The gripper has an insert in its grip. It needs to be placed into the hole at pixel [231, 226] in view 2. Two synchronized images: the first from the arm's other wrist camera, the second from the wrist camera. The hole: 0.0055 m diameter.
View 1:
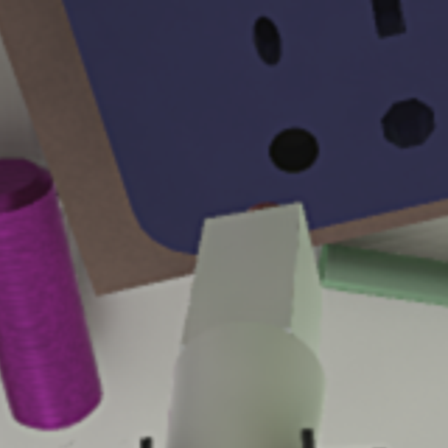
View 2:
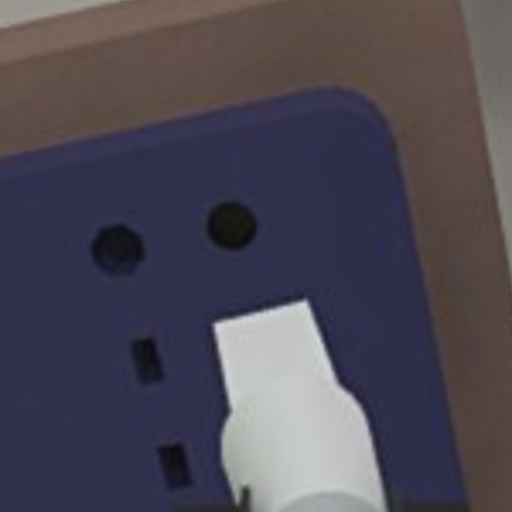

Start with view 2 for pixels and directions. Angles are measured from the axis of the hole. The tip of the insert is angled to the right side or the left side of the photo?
It is angled to the left side.
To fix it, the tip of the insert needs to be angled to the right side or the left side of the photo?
It needs to be angled to the right side.
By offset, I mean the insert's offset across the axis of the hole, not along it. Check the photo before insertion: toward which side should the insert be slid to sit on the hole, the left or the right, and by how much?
The left, 4.8 mm
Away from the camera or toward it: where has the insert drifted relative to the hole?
Away from it
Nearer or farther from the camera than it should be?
farther
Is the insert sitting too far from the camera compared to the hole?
Yes
